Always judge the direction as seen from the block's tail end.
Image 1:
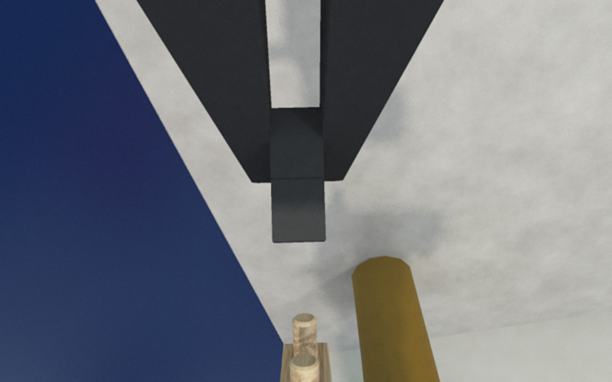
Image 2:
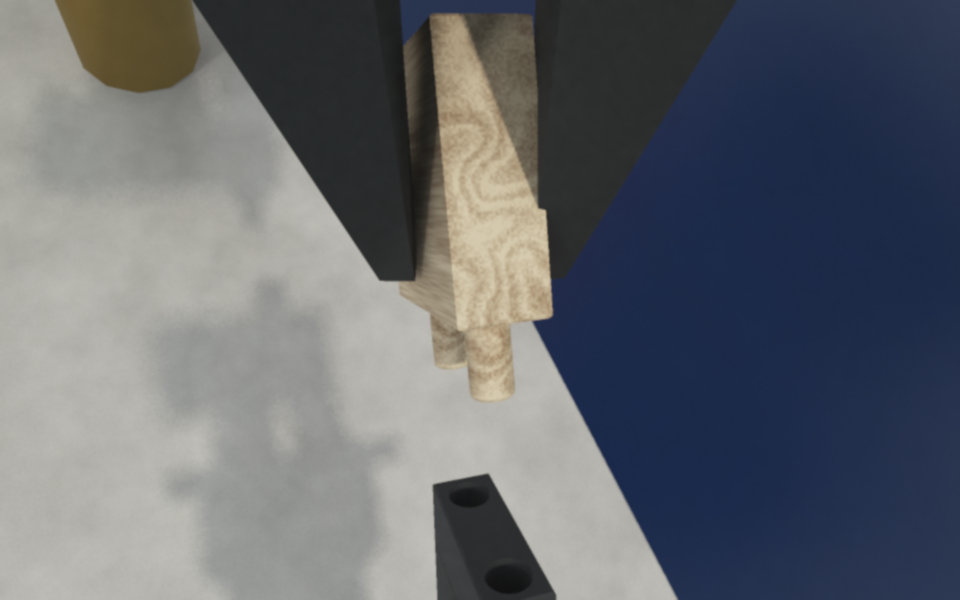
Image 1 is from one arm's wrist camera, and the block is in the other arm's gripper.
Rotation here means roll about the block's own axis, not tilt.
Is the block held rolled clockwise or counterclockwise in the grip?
Counterclockwise
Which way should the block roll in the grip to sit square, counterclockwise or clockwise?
Clockwise
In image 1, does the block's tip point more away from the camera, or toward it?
Toward
